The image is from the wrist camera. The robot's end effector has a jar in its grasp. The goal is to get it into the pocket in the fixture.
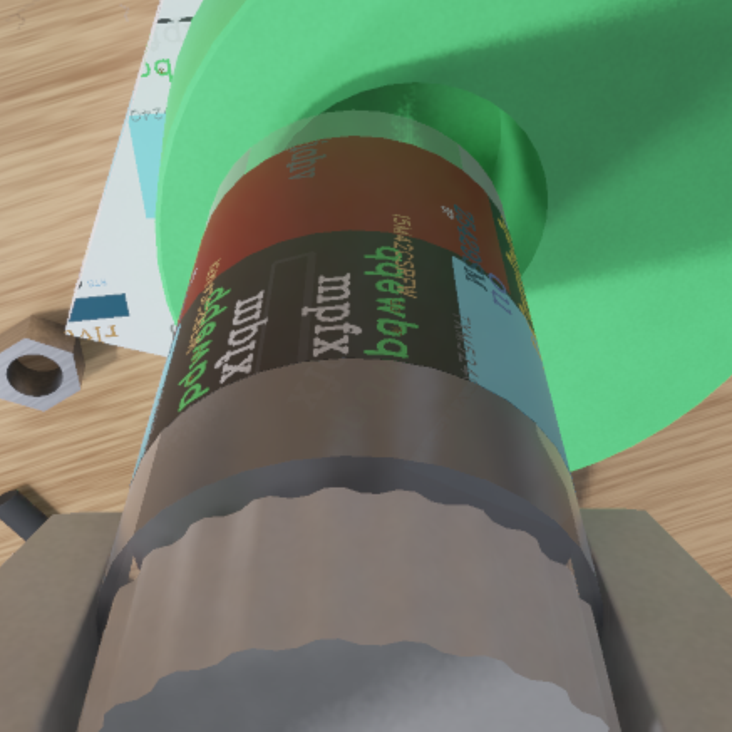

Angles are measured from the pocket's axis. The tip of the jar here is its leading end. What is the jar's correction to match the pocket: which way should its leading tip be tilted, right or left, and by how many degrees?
Left, 7 degrees
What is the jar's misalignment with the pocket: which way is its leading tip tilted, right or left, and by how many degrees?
Right, 7 degrees
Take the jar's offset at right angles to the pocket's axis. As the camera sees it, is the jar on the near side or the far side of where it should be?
the near side
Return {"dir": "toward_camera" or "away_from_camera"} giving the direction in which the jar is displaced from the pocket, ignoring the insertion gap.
{"dir": "toward_camera"}
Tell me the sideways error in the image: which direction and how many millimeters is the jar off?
Left, 7.4 mm
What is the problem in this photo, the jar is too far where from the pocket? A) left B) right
A
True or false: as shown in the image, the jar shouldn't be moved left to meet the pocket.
True
